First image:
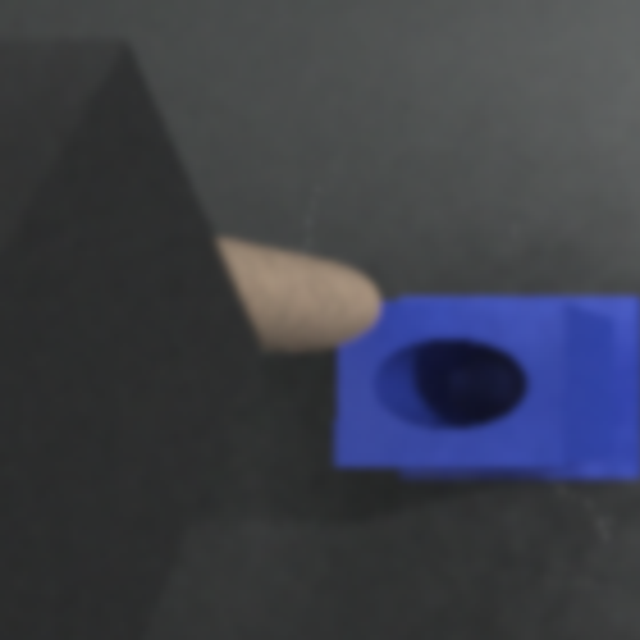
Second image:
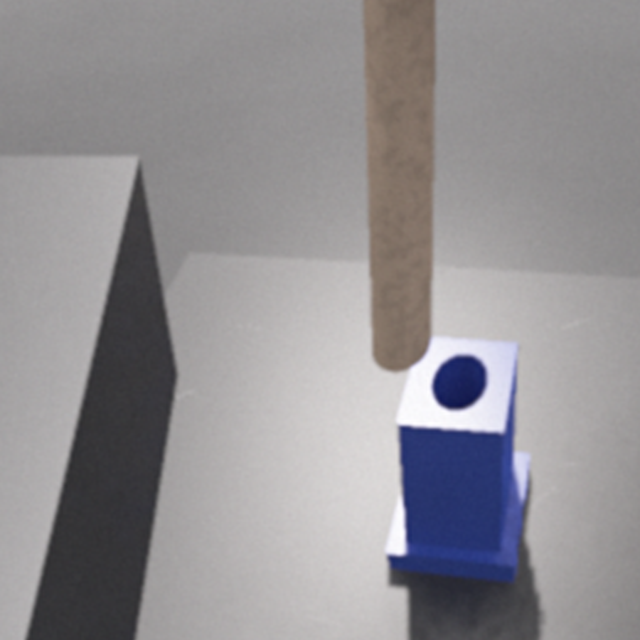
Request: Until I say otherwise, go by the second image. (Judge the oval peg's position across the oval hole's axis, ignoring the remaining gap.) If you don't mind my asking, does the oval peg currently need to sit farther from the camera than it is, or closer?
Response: farther
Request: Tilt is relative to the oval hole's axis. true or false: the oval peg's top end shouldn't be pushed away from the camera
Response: true
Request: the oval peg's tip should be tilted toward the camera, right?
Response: no
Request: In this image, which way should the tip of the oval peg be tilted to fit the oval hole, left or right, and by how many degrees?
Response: Right, 2 degrees
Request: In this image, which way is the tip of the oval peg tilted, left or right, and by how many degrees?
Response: Left, 2 degrees
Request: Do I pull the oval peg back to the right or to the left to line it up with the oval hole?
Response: right
